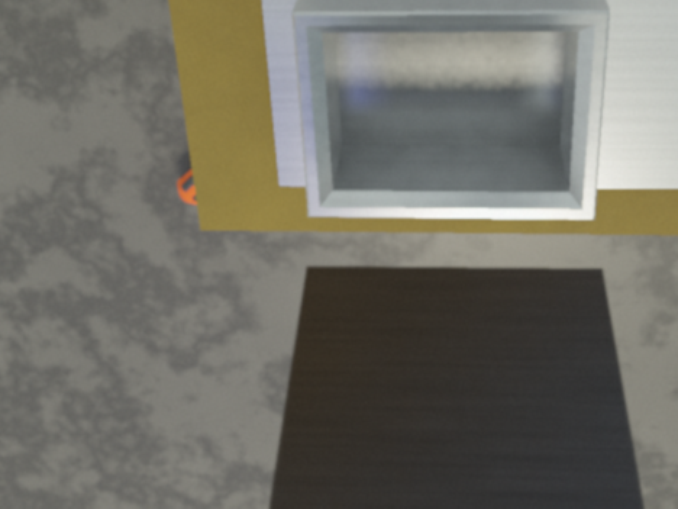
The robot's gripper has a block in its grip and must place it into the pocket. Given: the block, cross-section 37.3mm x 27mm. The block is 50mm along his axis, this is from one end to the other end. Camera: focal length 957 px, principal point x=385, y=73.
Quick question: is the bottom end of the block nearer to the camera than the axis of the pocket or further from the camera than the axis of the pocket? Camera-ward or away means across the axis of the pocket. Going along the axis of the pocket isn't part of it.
Further
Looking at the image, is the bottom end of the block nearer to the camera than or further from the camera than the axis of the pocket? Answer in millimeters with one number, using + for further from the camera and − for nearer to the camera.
17
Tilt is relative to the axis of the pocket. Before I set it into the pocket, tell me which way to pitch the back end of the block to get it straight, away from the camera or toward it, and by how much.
Toward the camera by 10.4°
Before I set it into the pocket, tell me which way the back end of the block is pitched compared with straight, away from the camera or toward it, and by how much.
Away from the camera by 10.4°
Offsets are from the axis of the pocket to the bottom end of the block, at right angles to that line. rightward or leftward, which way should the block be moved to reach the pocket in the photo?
leftward
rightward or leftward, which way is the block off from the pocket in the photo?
rightward
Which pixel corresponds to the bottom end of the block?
x=453, y=334
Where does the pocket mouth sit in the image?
x=449, y=121
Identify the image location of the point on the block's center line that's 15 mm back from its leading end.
x=453, y=434
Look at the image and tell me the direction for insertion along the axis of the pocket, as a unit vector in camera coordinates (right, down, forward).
[0.06, -0.43, 0.90]
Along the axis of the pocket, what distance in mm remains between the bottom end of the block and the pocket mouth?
28 mm
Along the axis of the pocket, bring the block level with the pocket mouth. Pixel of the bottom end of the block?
x=453, y=216
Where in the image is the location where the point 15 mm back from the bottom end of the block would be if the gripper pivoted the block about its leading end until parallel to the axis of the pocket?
x=453, y=419
